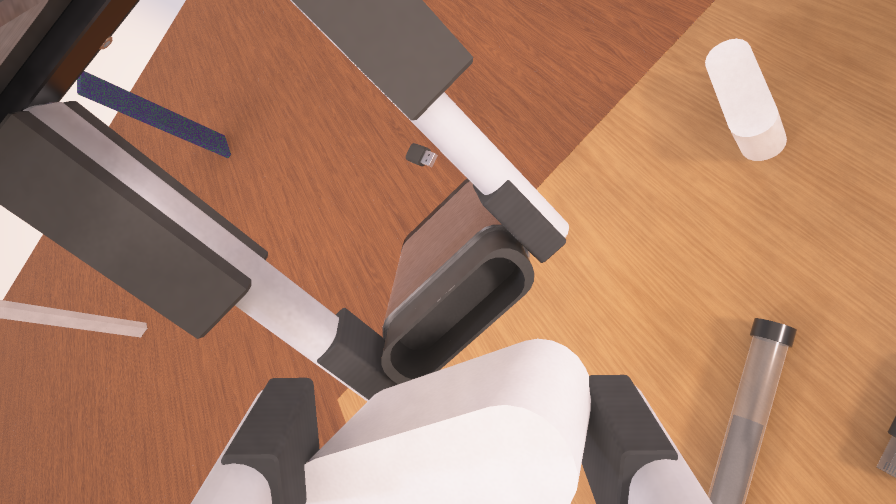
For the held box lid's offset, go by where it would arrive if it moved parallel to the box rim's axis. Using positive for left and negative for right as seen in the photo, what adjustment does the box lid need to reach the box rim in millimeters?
+1.9 mm

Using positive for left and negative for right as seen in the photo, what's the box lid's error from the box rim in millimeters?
-1.9 mm

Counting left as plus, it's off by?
-1.9 mm

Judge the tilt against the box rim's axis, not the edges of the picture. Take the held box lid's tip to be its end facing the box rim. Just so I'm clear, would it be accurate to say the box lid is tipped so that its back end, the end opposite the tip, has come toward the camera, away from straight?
Yes

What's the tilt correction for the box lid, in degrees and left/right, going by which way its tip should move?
20° left

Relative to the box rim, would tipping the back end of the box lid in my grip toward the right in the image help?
Yes

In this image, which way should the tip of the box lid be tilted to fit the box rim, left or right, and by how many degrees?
Left, 20 degrees

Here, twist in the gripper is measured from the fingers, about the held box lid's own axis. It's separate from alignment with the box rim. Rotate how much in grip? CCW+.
-27°

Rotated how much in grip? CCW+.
+27°

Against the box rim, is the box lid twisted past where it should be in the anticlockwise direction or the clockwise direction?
clockwise

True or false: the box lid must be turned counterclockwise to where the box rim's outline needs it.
True

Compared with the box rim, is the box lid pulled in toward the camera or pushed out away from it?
Pushed out

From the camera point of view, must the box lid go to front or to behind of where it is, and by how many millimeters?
To front, 9.3 mm
